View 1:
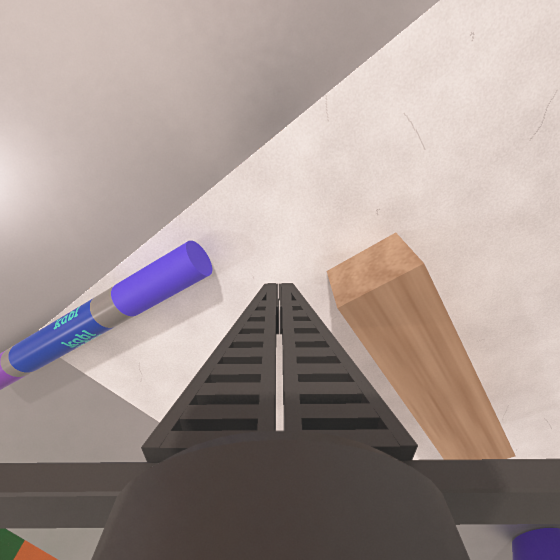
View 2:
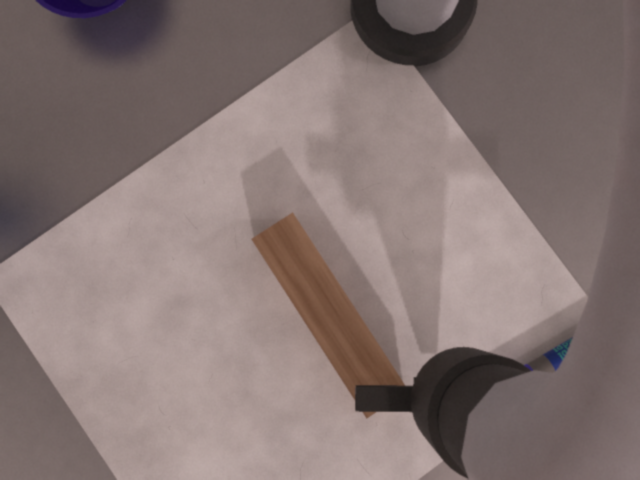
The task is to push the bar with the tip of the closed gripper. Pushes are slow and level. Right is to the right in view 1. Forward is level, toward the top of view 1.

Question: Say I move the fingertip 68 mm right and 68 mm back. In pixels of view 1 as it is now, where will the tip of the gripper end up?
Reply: (408, 404)

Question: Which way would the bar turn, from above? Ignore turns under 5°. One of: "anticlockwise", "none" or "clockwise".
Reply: none
